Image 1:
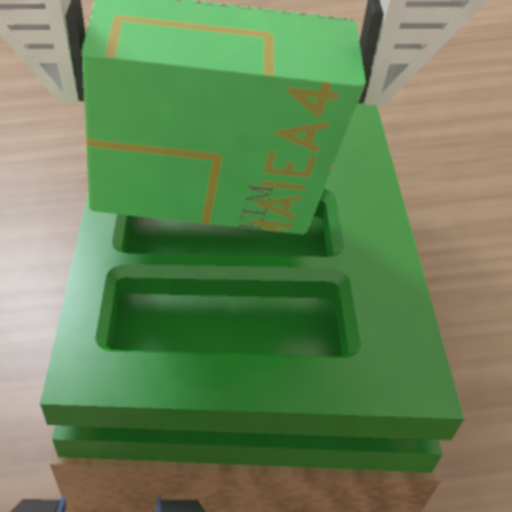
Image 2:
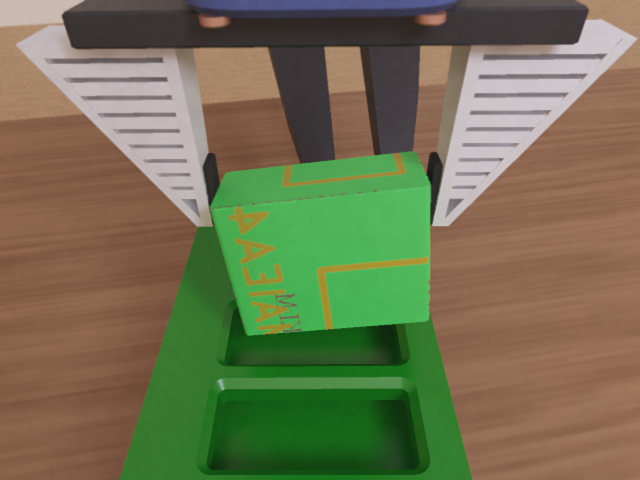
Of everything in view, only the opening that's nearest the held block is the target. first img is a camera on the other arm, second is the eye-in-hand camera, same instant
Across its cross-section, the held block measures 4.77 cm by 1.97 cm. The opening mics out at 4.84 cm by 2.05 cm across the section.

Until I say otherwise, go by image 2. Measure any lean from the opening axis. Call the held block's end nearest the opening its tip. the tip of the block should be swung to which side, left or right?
left

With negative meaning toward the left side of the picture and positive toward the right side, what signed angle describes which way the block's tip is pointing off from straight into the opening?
+7°
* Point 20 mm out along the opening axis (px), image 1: (229, 146)

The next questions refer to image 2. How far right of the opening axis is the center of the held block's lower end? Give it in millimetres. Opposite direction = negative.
+6.2

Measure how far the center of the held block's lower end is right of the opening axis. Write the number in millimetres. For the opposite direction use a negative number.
+6.2
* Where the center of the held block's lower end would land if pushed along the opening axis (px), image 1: (200, 222)
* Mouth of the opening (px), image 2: (313, 329)
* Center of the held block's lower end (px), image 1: (200, 190)
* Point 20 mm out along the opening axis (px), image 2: (312, 279)
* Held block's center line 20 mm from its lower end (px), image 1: (212, 117)

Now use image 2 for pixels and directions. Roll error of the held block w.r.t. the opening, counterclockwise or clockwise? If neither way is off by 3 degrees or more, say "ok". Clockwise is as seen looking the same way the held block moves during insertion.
ok
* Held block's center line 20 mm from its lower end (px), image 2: (326, 242)
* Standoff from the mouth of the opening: 9.4 mm

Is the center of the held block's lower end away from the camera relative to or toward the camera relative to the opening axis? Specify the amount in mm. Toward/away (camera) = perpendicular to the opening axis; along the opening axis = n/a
1.4 mm away

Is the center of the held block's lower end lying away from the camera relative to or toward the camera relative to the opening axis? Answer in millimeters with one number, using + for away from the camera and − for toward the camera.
+1.4
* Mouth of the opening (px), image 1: (226, 219)
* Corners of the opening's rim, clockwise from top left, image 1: (128, 190), (326, 192), (335, 251), (119, 247)

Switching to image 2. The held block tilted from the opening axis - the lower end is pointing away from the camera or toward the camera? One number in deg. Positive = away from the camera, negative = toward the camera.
-7

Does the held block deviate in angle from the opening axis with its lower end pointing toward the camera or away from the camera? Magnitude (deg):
7 degrees toward
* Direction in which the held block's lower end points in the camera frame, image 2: [0.13, 0.83, 0.54]
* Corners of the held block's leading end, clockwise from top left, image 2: (254, 288), (417, 274), (430, 321), (244, 336)
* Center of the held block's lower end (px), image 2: (335, 303)
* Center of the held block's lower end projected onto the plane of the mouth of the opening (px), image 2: (334, 326)

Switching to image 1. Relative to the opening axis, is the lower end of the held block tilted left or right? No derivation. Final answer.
Left

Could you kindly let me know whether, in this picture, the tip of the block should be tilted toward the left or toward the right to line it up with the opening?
The tip should be tilted toward the right.
